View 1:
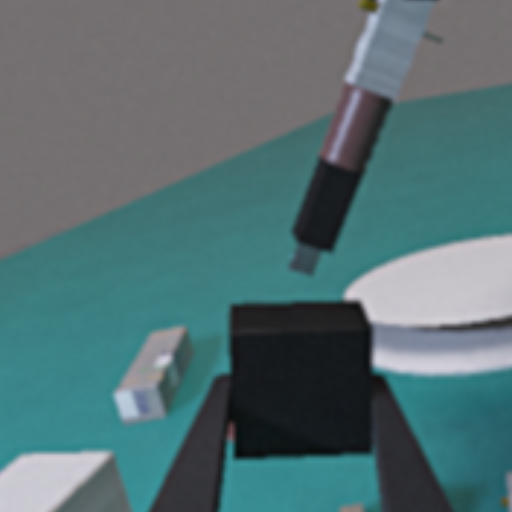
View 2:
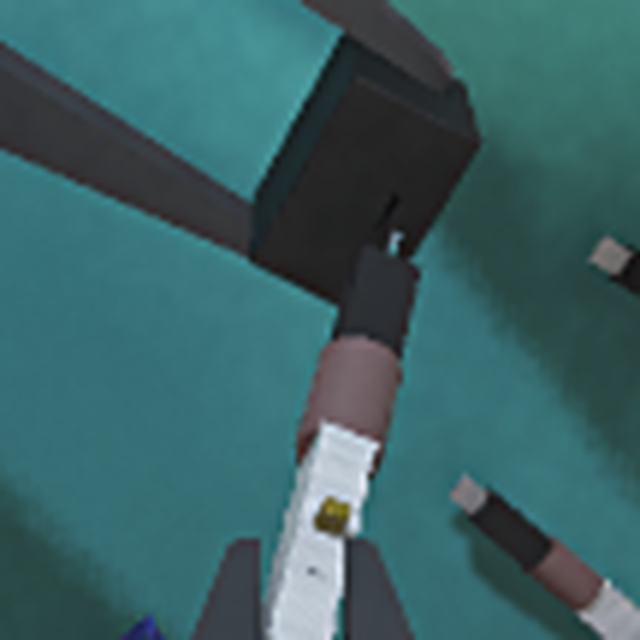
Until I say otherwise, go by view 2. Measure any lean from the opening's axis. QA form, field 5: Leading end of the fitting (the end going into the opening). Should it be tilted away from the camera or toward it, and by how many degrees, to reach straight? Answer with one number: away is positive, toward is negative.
17°
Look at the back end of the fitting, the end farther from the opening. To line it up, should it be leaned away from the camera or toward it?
Toward it
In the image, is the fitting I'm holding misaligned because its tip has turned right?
Yes
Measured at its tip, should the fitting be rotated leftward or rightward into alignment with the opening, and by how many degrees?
Leftward, 13°
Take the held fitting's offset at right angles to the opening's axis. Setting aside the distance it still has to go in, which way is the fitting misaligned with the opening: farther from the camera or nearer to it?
Farther
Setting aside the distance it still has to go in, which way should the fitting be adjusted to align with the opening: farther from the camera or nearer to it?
Nearer
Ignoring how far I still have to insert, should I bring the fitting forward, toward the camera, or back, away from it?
I should bring it forward.
